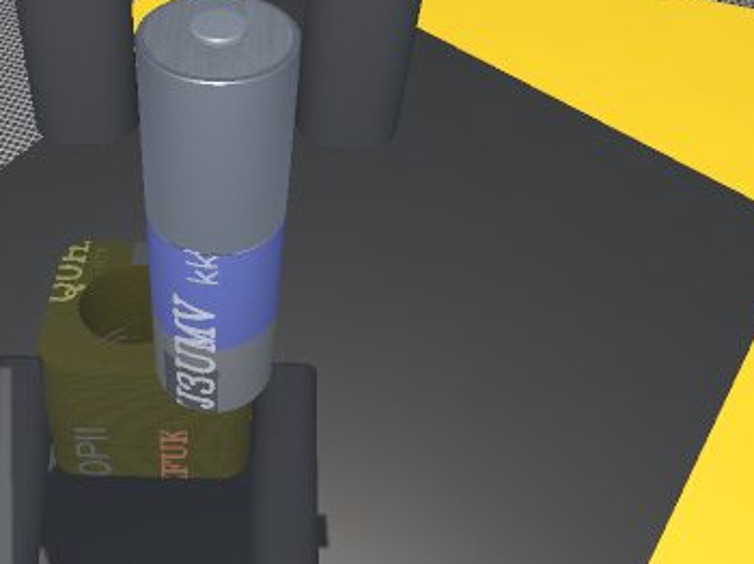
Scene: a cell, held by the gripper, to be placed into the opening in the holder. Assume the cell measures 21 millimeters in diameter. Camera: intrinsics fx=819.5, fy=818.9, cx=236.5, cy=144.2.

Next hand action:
Tilt the cell's back end 7.8° away from the camera, pivoting on its tip. Move the cell 14 mm left and 19 mm away from the camera. Then guide it straight in.
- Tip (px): [213, 361]
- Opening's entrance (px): [136, 302]
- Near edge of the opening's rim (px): [135, 344]
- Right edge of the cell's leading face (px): [271, 358]
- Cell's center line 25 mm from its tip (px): [215, 270]
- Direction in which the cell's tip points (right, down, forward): [-0.03, 0.76, 0.65]
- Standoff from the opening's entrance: 3 mm
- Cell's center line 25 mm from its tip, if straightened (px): [215, 255]
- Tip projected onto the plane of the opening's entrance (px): [213, 373]
